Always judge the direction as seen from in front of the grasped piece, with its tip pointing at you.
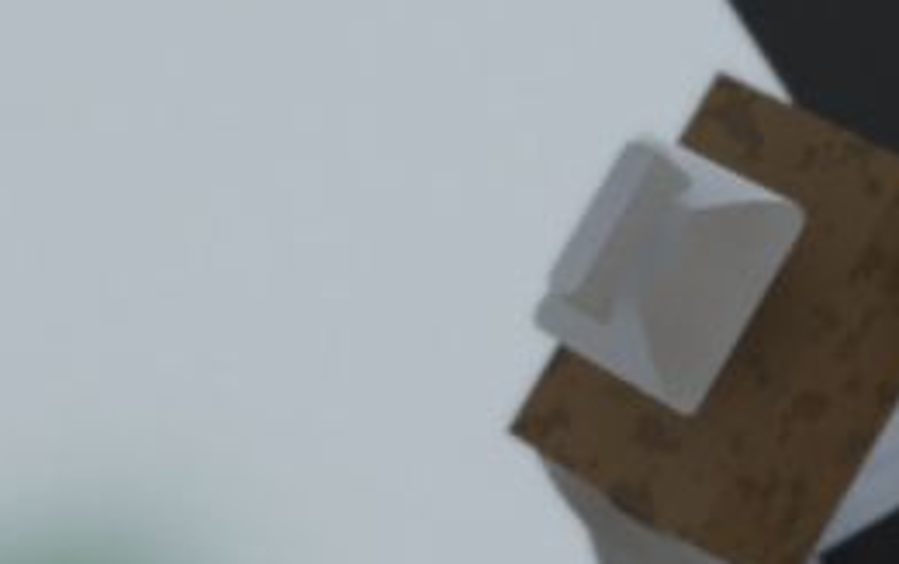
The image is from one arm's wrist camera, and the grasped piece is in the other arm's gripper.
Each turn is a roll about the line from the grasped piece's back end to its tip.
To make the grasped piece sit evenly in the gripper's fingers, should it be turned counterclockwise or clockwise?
Clockwise

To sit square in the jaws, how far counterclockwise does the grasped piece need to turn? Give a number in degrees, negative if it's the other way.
-29.9
